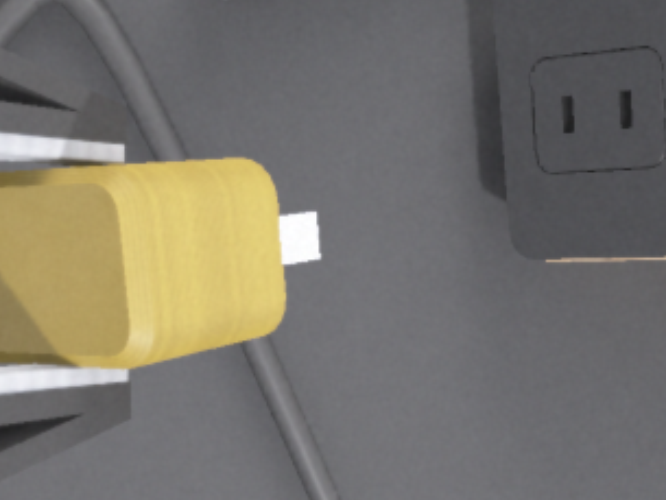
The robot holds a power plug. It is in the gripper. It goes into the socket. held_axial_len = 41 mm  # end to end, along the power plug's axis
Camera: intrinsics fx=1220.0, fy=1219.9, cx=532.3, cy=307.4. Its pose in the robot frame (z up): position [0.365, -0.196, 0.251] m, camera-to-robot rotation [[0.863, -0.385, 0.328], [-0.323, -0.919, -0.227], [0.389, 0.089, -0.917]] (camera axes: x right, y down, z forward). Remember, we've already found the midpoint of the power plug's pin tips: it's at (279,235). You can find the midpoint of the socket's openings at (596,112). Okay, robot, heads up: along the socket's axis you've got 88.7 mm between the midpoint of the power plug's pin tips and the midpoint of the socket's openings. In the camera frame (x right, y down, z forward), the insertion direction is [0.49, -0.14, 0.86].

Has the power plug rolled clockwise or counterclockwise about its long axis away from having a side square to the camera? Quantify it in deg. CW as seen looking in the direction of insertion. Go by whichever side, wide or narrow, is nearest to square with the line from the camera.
5 degrees clockwise

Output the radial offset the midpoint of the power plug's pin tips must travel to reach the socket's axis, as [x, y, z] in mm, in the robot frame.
[8.5, 14.2, 5.4]

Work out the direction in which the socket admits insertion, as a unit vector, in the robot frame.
[0.76, -0.22, -0.61]

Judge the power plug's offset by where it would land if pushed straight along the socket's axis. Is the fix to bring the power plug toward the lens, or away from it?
Toward the lens, 7 mm.
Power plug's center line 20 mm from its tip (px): (174,250)
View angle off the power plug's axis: 40 degrees
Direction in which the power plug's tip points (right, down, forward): [0.47, -0.15, 0.87]
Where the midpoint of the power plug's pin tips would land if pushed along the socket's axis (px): (571,194)
